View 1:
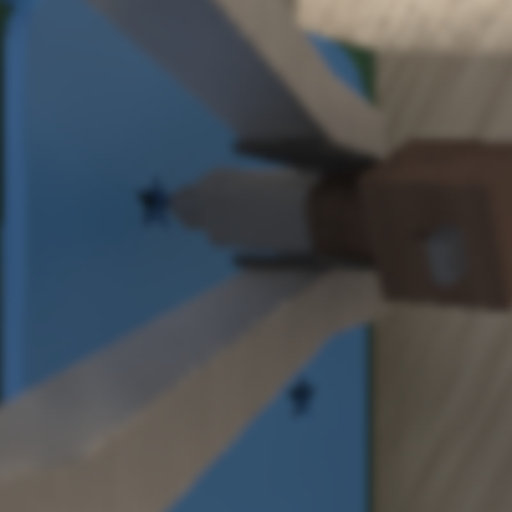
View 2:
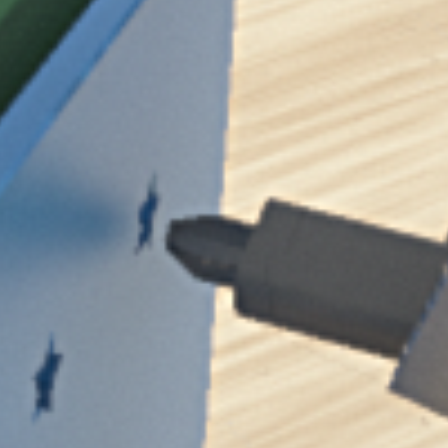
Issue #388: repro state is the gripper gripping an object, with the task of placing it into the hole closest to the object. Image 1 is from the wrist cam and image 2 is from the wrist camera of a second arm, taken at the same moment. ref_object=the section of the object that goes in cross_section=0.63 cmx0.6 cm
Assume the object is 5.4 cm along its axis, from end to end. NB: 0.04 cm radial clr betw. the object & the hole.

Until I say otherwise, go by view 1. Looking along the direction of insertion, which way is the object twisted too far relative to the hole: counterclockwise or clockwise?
counterclockwise
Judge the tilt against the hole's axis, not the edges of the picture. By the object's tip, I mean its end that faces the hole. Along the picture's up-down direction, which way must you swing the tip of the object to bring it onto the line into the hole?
Downward
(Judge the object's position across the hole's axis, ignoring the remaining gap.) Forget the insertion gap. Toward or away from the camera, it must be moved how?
Toward the camera
